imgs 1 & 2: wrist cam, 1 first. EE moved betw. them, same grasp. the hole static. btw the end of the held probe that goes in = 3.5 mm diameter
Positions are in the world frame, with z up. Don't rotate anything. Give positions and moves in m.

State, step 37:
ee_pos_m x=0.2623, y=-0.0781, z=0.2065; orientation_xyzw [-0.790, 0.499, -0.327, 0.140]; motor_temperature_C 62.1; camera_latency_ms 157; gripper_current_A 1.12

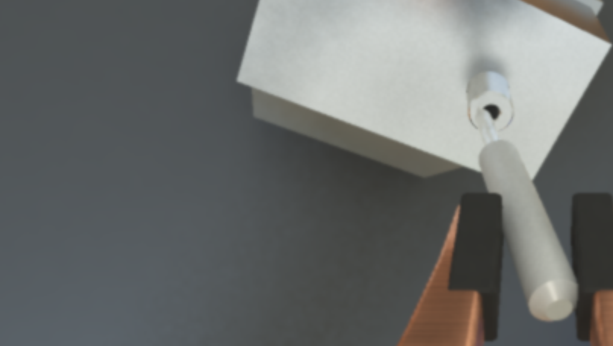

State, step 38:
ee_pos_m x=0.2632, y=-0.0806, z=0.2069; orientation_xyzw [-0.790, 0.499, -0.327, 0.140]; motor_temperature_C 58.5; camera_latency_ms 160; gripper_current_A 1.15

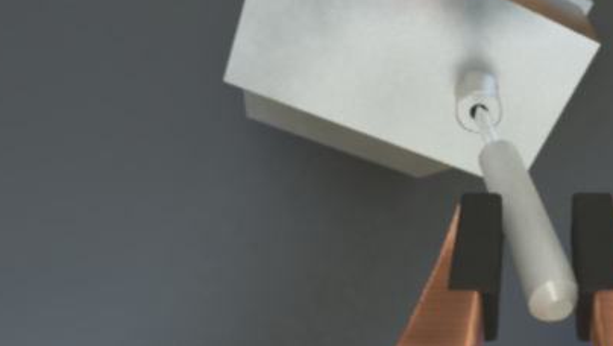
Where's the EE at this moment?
x=0.2632, y=-0.0806, z=0.2069

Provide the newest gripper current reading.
1.15 A
